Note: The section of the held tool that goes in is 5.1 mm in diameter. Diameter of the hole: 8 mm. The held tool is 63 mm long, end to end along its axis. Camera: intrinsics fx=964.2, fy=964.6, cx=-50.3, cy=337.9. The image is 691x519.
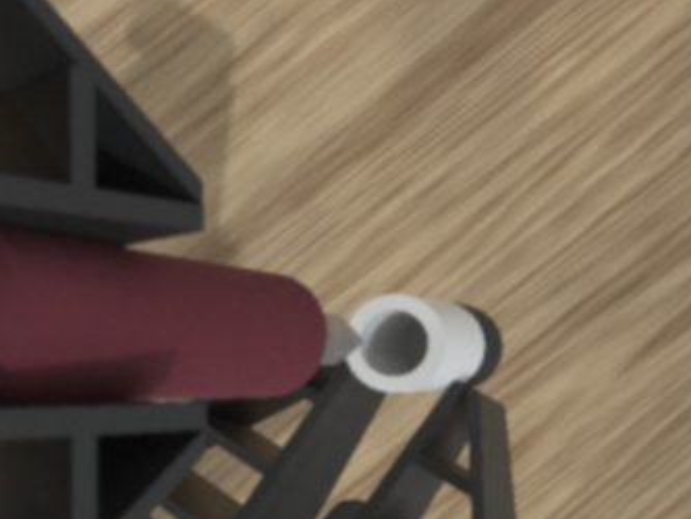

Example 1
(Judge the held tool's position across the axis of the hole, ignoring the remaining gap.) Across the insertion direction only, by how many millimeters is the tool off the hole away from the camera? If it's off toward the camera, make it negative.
-2.3 mm

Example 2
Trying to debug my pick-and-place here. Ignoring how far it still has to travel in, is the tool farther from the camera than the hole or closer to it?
Closer
